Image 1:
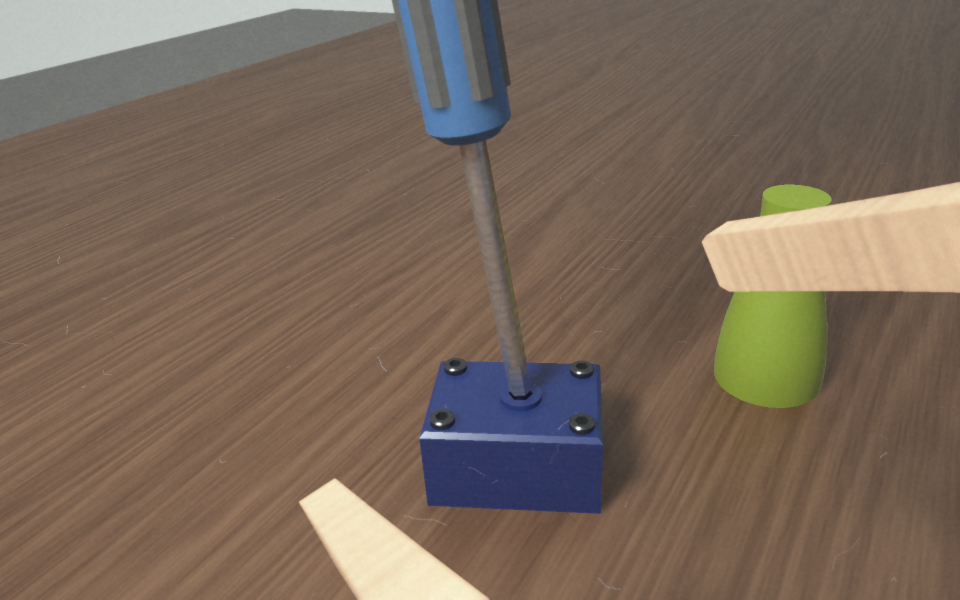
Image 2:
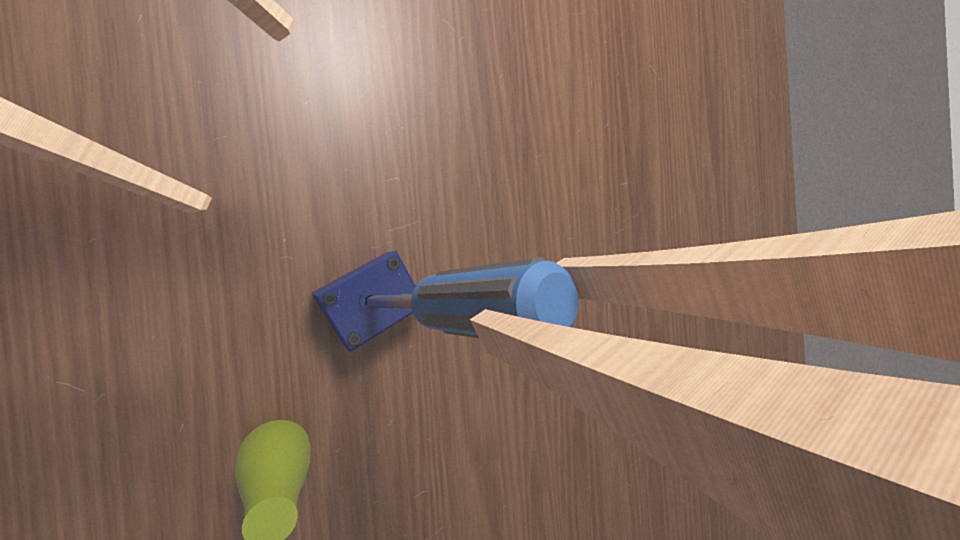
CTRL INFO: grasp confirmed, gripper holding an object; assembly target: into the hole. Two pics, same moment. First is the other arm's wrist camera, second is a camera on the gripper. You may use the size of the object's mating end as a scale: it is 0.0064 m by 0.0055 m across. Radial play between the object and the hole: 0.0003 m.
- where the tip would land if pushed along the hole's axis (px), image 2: x=371, y=301
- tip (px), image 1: x=520, y=390
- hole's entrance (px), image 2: x=371, y=300
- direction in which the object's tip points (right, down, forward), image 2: [-0.56, 0.08, 0.83]
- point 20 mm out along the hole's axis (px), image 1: x=518, y=333
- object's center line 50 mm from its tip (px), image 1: x=489, y=229
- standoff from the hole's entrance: 1 mm

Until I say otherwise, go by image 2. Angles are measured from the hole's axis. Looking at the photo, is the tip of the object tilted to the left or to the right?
To the left.
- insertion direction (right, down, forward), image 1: [0.05, 0.86, 0.50]
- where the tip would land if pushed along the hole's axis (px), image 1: x=520, y=392
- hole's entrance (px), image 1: x=520, y=393
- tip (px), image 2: x=371, y=301

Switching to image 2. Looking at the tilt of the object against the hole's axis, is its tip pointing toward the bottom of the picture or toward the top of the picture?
down
